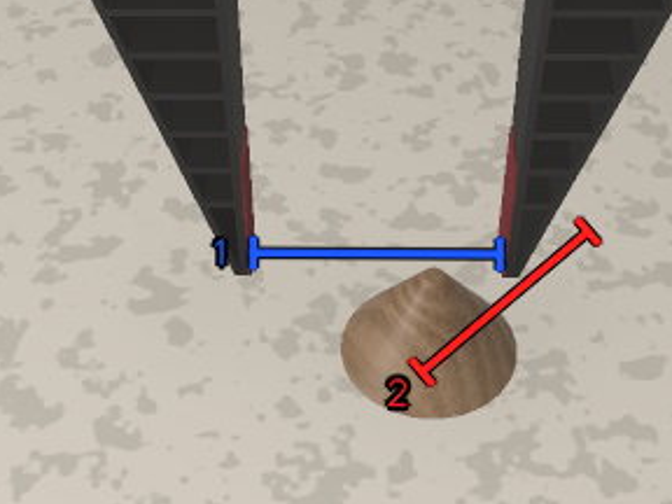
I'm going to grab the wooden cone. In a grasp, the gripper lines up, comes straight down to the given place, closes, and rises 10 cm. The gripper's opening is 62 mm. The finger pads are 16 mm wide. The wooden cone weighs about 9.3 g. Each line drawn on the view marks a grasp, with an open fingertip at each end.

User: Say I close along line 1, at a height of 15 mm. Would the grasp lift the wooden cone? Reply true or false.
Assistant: false
